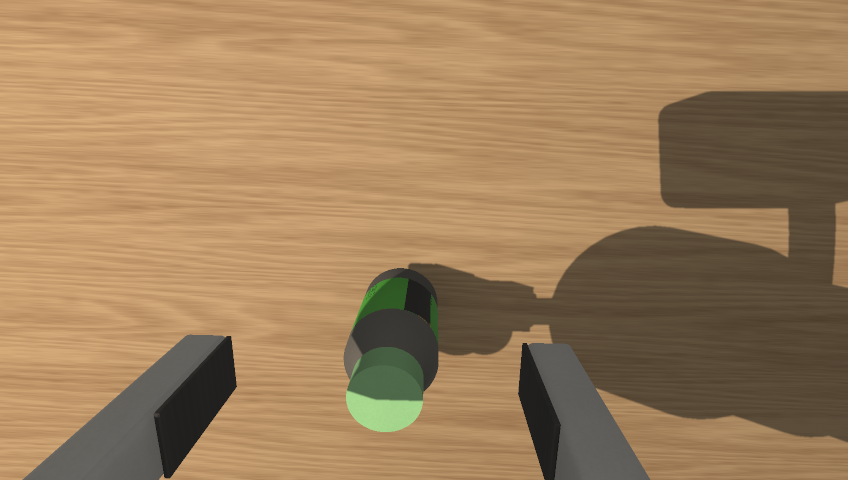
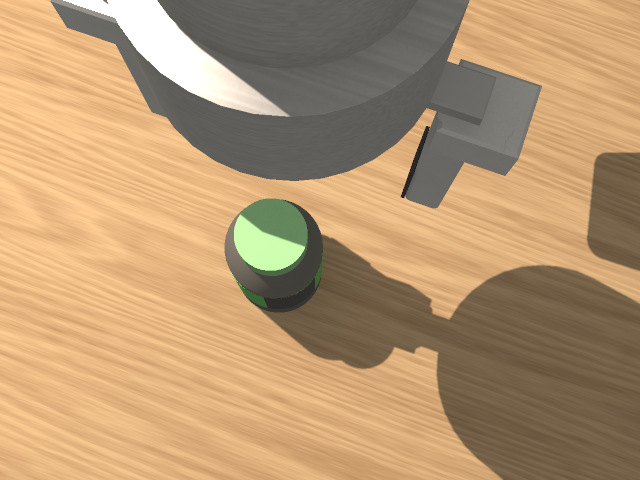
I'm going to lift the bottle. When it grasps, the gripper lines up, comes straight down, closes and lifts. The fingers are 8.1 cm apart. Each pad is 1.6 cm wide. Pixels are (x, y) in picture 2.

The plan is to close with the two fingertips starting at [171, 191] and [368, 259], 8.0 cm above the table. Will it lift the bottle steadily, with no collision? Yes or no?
Yes
